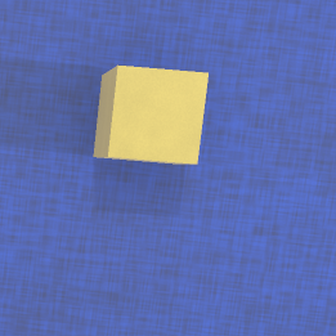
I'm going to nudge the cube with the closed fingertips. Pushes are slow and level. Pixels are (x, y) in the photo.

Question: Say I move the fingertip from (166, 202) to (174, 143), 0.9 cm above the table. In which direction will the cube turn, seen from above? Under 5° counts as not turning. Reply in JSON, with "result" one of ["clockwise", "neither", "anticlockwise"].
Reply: {"result": "anticlockwise"}
